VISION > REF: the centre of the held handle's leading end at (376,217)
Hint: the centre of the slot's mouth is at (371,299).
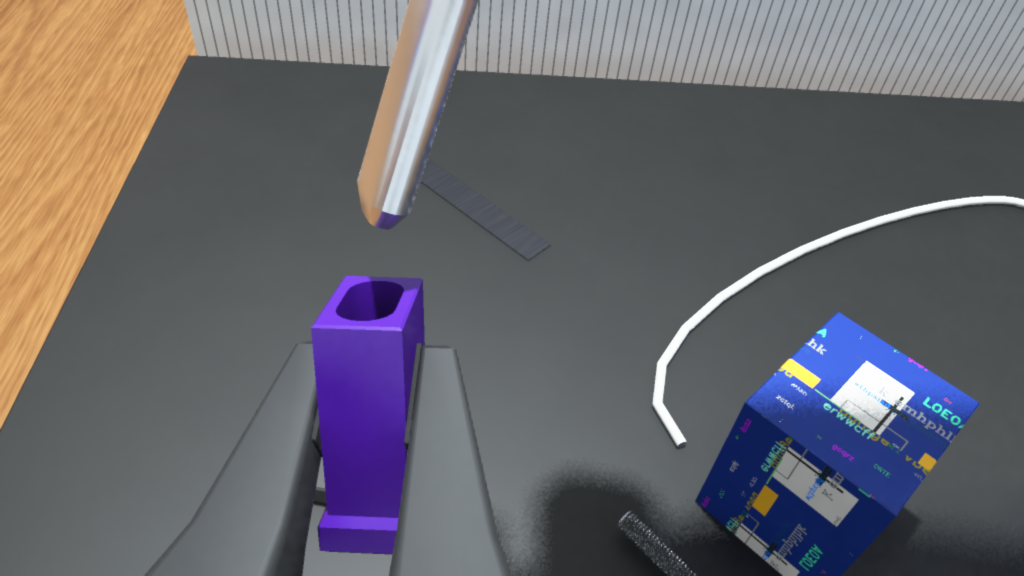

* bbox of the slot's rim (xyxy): [335, 280, 403, 320]
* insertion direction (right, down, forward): [-0.02, 0.93, 0.38]
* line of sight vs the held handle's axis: 69.5 degrees
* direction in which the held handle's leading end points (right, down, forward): [-0.34, 0.86, 0.38]
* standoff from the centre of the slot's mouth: 12.5 mm
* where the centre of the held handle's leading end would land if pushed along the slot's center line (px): (380,286)
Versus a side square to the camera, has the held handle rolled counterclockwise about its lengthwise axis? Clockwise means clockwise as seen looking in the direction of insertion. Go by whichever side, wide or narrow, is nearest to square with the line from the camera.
yes
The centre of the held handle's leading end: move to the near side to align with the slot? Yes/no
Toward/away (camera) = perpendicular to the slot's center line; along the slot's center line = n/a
yes
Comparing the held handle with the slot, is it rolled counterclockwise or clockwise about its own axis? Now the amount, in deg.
27.2 degrees counterclockwise
